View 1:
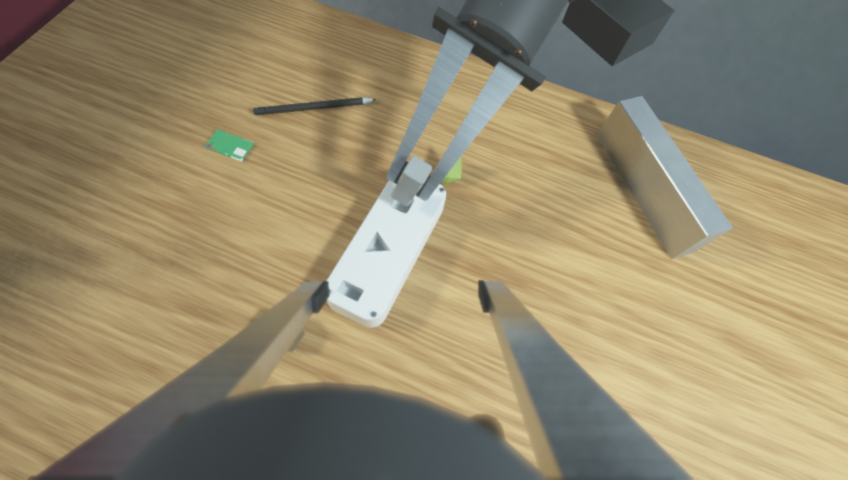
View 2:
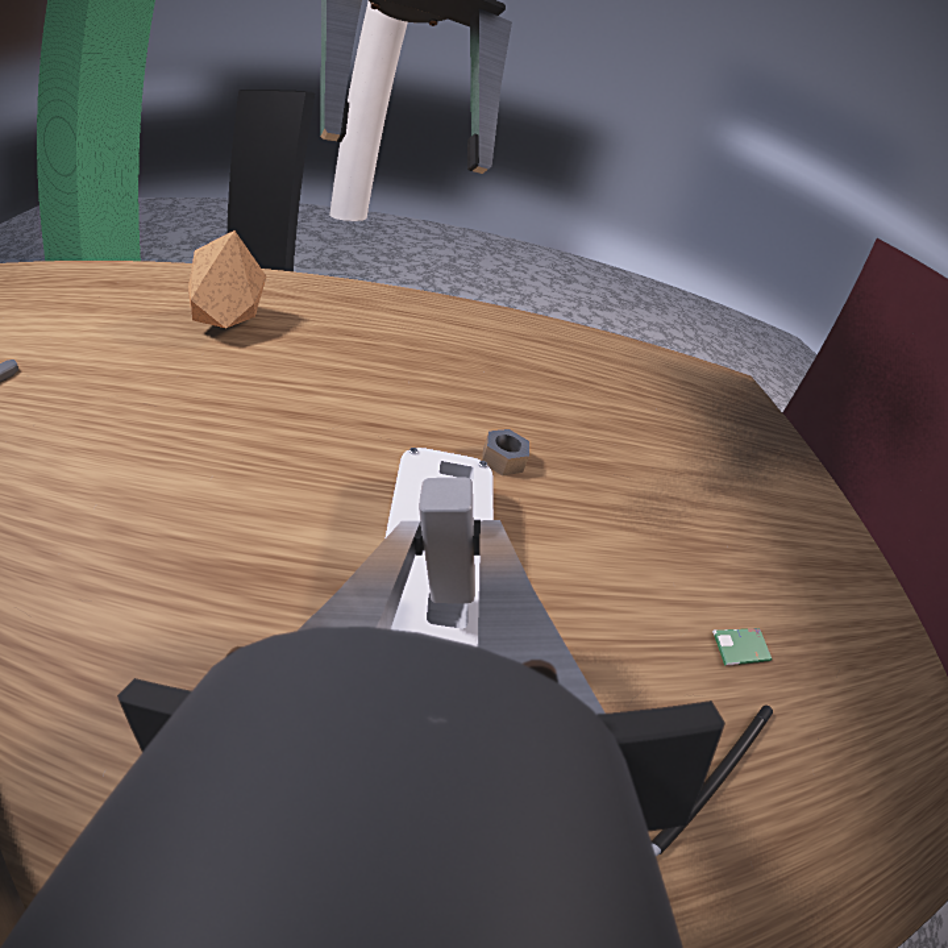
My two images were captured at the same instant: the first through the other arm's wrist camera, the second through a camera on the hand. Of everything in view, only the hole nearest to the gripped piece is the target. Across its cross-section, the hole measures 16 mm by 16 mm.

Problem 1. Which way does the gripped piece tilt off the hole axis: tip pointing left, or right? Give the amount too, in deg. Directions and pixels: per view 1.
left, 12°
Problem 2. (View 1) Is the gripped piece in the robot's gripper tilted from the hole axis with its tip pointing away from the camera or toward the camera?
away
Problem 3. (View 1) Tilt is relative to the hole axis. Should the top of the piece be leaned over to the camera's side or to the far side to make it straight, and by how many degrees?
To the far side, 9 degrees.
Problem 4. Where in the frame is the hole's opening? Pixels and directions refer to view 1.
(402, 202)
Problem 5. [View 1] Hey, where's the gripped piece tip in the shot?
(403, 193)
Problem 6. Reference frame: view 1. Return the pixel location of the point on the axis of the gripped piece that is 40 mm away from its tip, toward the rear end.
(416, 172)
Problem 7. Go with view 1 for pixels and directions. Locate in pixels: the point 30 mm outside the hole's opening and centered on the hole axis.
(403, 182)
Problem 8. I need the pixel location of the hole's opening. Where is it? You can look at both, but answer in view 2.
(447, 609)
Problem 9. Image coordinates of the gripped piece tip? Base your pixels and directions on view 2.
(453, 587)
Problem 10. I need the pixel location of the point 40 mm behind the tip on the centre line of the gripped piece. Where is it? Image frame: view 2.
(447, 505)
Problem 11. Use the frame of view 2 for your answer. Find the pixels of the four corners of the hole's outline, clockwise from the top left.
(429, 589), (468, 595), (467, 629), (425, 623)
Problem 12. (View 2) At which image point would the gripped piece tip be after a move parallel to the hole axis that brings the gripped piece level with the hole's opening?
(446, 607)
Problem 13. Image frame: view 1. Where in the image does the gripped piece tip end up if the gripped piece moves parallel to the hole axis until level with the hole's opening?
(402, 203)
